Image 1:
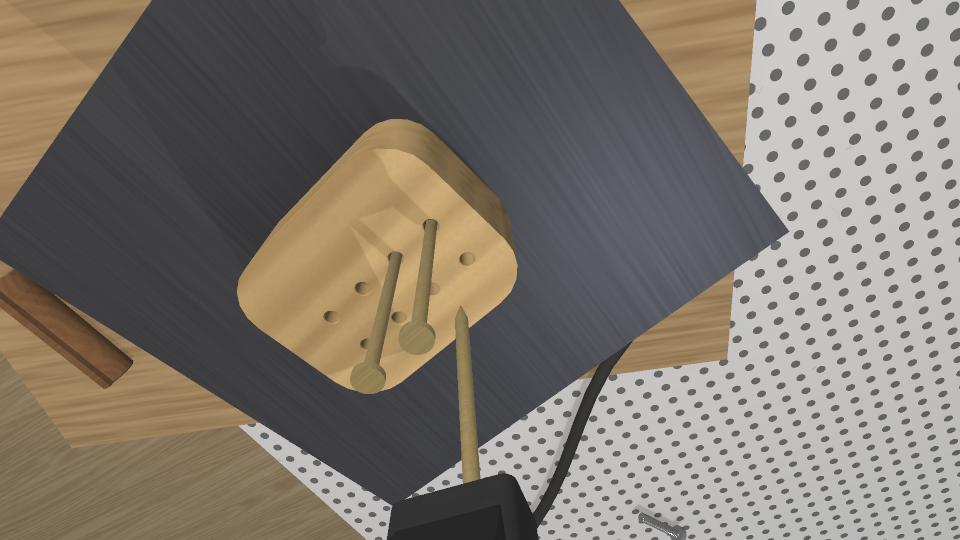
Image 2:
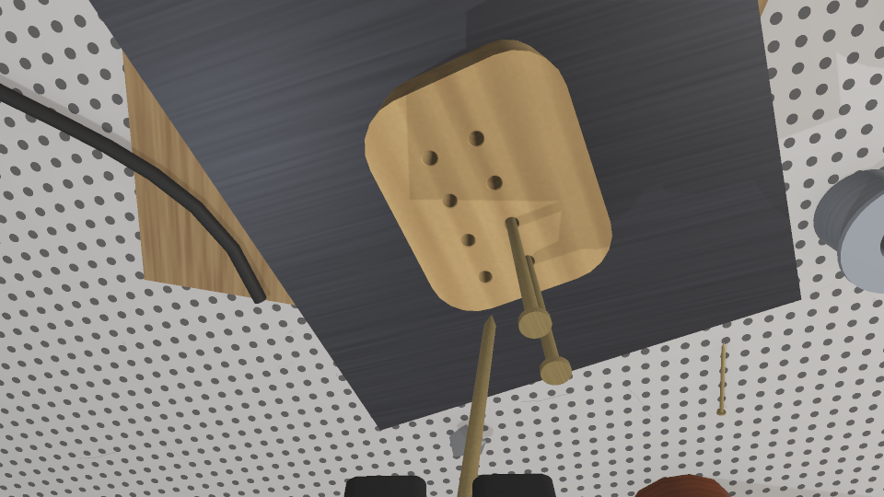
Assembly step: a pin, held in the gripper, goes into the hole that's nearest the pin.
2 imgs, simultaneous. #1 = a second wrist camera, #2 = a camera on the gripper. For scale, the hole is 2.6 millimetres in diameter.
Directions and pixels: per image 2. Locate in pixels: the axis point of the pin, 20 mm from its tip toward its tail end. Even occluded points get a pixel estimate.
(479, 401)
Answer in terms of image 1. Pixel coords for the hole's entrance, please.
(467, 259)
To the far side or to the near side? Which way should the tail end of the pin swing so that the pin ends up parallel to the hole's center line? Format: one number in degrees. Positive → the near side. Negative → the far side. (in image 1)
8
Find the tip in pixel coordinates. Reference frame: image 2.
(491, 315)
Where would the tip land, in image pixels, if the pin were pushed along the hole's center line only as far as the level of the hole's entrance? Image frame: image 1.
(461, 260)
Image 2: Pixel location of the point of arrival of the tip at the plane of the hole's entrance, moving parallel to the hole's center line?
(486, 272)
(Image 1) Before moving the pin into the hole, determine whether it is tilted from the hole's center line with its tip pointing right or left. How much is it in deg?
3° left
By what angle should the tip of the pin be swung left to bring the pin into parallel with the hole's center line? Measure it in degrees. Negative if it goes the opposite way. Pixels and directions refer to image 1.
-3
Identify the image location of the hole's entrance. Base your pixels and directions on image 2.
(484, 277)
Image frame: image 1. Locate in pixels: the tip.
(460, 306)
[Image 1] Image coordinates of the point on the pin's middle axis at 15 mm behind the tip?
(465, 384)
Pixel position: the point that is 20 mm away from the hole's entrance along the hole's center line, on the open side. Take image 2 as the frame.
(491, 341)
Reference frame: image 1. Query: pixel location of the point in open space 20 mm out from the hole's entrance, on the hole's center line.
(468, 327)
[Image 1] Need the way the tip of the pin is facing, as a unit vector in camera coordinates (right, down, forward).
[-0.07, -0.60, 0.80]
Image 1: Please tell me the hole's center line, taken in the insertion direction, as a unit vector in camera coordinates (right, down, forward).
[-0.02, -0.49, 0.87]
